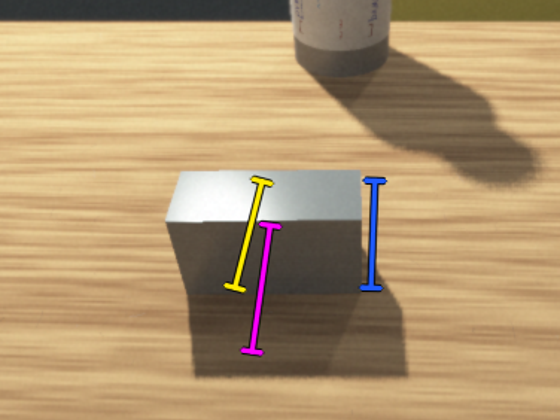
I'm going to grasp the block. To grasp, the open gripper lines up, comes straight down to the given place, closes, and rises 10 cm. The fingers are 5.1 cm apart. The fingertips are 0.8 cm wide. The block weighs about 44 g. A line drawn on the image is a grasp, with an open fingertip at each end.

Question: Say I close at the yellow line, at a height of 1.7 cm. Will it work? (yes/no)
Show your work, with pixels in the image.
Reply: Open fingertips: (234, 287) and (262, 181)
Way in: clear.
The fingers overlap it by 1.7 cm from their tips.
Width at the pads: 2.3 cm
Once gripped, the pads press on it head-on.
Weight: about 44 g
Center of mass: (272, 233), 0.8 cm horizontally from the middle of where it's gripped
The pads can hold that.
Answer: yes
